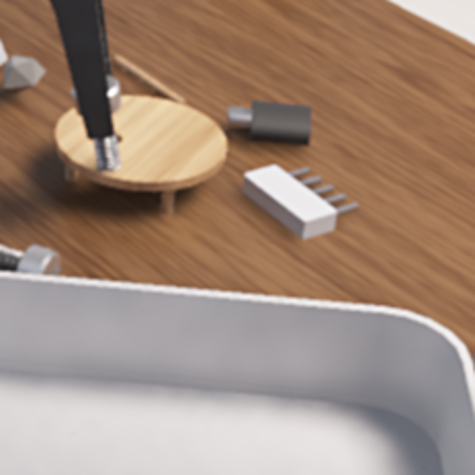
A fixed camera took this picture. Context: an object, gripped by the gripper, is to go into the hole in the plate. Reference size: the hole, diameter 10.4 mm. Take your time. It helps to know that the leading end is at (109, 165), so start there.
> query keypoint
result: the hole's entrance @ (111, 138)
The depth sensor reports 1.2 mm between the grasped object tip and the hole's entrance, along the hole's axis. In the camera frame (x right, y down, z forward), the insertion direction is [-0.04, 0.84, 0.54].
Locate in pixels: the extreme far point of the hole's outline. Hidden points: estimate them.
(111, 132)
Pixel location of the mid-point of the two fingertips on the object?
(101, 122)
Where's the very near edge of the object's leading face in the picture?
(109, 172)
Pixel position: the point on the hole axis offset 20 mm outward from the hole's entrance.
(114, 96)
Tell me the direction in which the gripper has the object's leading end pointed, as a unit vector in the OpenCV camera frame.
[0.18, 0.80, 0.58]
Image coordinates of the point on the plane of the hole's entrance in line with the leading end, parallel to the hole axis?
(109, 167)
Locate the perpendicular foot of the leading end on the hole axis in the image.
(111, 136)
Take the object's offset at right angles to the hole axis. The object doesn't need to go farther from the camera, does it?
Yes, it does.
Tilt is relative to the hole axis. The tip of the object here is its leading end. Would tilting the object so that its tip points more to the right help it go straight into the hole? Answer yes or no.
no
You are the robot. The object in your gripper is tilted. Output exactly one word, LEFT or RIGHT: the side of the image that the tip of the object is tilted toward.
RIGHT
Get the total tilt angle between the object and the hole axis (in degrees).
13
